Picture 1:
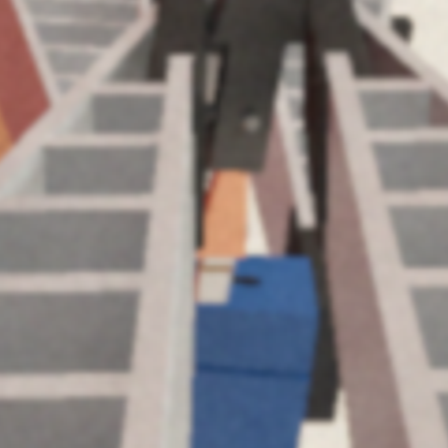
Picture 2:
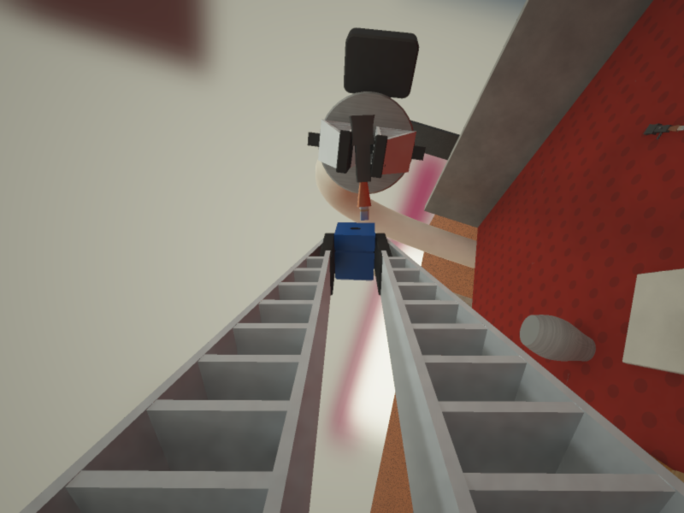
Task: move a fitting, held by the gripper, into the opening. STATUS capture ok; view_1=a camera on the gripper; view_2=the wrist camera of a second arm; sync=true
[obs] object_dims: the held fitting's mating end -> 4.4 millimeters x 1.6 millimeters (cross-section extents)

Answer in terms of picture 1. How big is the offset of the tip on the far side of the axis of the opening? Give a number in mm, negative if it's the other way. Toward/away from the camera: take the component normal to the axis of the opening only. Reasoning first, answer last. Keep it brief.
Picture 1: tip at [209, 299], opening at [240, 280]
Picture 2: tip at [364, 219], opening at [355, 228]
Let g be the gap along the axis, d the offset away from picture 1's camera, and s the offset to the right in picture 1
s ≈ -3.5 mm
In picture 1 it looks -2.6 mm out along the axis: 0.89 g + 0.46 d + 0.01 s = -2.6
In picture 2 it looks 4.1 mm out along the axis: 0.92 g - 0.38 d + 0.04 s = 4.1
Solving: g = 1.3 mm, d = -8.1 mm
=> -8.1
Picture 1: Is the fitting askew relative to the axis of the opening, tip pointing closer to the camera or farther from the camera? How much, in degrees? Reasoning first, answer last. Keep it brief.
Tip at [209, 299]
30 mm back along its center line: [250, 68]
If it were straight, that would be at [235, 56]
The difference has a component of 8.6 px closer to the camera
At about 2.8 px/mm, that's 8.6 / 2.8 = 3.1 mm
Its tail end leans asin(3.1 / 30) = 6° that way, so its tip points farther from the camera
=> Farther, 6°
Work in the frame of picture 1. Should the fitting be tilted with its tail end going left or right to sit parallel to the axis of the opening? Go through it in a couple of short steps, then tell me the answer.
Tip at [209, 299]
30 mm back along its center line: [250, 68]
If it were straight, that would be at [235, 56]
The difference has a component of 15.7 px right
At about 9.24 px/mm, that's 15.7 / 9.24 = 1.7 mm
Its tail end leans asin(1.7 / 30) = 3° that way, so its tip points left
=> Left
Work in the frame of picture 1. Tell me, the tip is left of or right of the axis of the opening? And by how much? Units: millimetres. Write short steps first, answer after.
Tip at [209, 299], opening at [240, 280]
Gap along the axis ≈ 1.3 mm
Pushed straight in, it lands at [208, 308]
Its miss has a component of 29.1 px left
Scale that way ≈ 8.3 px/mm
Offset = 29.1 / 8.3 = 3.5 mm
=> Left, 3.5 mm
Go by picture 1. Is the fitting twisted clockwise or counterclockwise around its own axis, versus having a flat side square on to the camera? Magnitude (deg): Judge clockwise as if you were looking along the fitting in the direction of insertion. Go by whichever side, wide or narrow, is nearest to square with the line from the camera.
Can't tell exactly from this view: probably between 9° clockwise and 38° counterclockwise. A closer look or another angle would help.
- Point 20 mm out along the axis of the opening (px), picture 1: [258, 129]
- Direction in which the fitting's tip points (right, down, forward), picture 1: [-0.15, 0.89, 0.43]
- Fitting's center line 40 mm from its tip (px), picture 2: [362, 129]
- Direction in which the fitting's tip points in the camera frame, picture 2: [0.05, 0.93, 0.36]
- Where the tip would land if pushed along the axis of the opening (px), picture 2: [364, 222]
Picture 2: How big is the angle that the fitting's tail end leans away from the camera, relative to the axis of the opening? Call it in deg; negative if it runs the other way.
6
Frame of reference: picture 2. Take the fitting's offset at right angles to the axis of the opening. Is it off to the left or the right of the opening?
right
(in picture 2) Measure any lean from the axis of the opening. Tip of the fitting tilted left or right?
Right
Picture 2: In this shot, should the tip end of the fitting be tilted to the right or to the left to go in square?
It should be tilted to the left.
